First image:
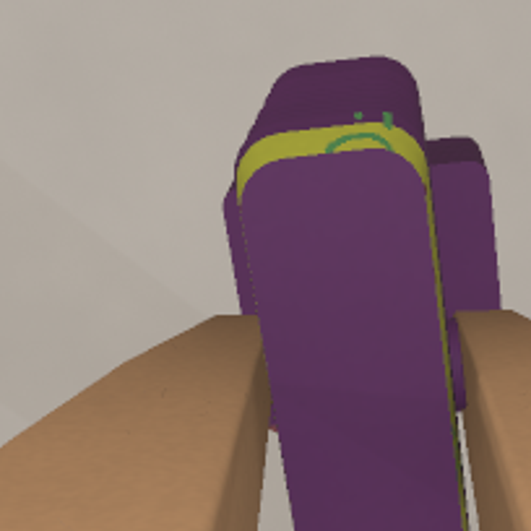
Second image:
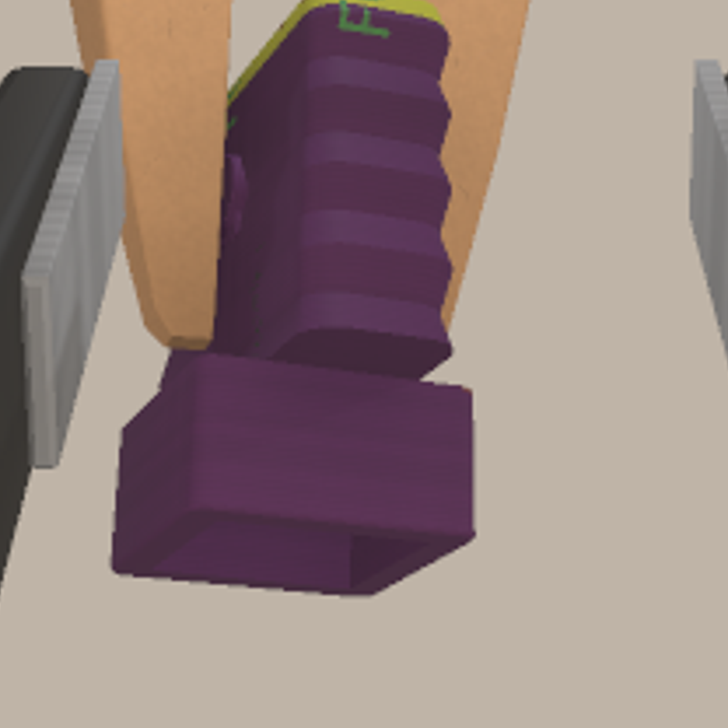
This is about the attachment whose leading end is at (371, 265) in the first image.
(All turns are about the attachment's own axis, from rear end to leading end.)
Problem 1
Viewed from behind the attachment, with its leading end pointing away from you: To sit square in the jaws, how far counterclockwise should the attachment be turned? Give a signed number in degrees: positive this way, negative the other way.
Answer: -6.2
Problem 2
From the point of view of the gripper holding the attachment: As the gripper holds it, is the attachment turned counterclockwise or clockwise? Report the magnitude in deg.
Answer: 6.2° counterclockwise
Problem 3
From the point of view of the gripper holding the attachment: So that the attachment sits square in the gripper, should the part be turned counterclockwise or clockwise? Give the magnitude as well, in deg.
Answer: 6.2° clockwise
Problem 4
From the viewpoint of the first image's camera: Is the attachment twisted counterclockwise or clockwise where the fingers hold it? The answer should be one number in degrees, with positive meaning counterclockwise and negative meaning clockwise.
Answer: +6.2
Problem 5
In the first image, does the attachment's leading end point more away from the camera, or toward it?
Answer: Away
